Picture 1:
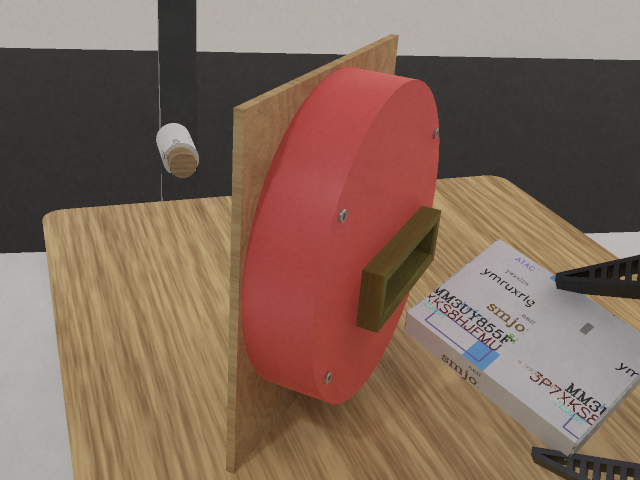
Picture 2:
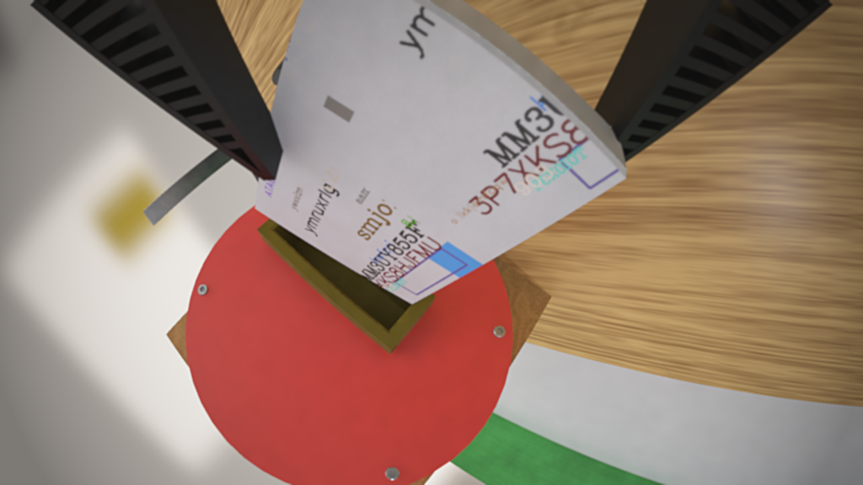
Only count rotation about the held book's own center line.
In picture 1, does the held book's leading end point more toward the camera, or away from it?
away
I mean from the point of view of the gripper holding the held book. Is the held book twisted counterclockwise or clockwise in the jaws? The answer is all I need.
clockwise
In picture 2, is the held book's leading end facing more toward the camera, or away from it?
away
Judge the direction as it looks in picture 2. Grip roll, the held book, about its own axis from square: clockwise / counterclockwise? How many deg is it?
20 deg clockwise
